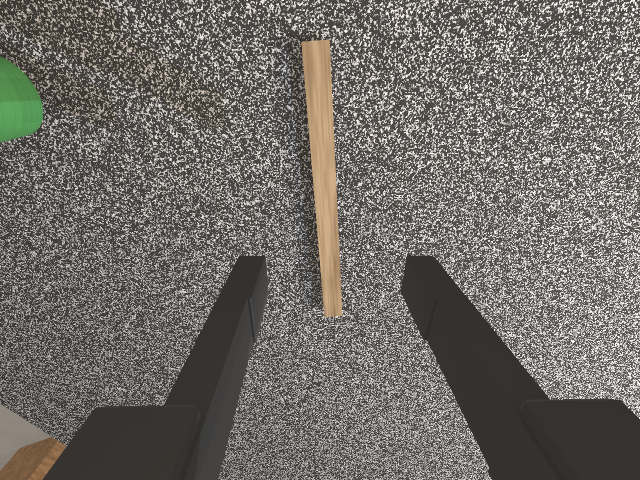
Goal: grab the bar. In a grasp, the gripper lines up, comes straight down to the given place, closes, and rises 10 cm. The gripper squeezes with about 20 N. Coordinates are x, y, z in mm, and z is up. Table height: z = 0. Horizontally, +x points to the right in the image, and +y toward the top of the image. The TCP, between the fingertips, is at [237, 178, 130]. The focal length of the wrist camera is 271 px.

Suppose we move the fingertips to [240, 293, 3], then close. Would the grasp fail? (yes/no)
yes

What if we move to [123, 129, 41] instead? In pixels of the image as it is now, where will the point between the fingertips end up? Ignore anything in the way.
[184, 266]

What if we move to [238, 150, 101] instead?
[333, 287]
